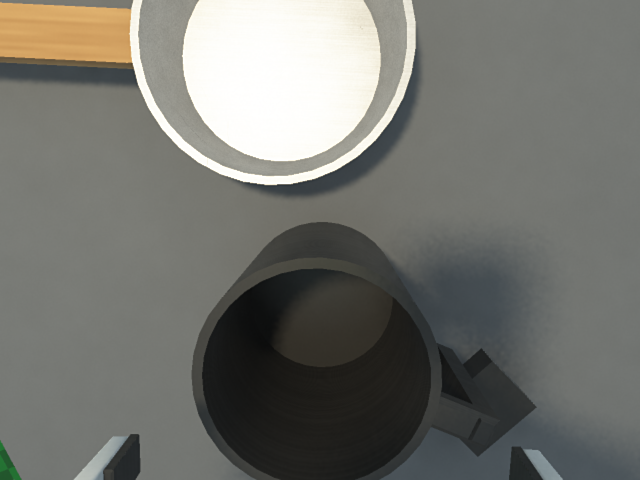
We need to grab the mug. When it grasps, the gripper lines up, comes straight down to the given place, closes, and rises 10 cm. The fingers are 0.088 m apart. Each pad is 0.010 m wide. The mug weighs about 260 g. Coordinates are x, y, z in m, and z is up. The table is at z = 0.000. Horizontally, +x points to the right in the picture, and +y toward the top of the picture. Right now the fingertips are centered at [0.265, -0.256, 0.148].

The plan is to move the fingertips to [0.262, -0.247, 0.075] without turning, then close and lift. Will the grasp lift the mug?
Yes

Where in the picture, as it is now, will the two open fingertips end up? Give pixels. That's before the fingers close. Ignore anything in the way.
[204, 323] and [433, 329]

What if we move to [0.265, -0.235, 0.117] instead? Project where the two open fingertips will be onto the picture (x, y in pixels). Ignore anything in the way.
[177, 326] and [475, 335]

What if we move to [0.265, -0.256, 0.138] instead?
[155, 429] and [494, 440]

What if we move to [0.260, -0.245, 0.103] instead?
[175, 344] and [444, 351]

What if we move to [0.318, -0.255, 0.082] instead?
[351, 350] and [590, 357]

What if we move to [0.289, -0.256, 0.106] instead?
[265, 379] and [540, 388]
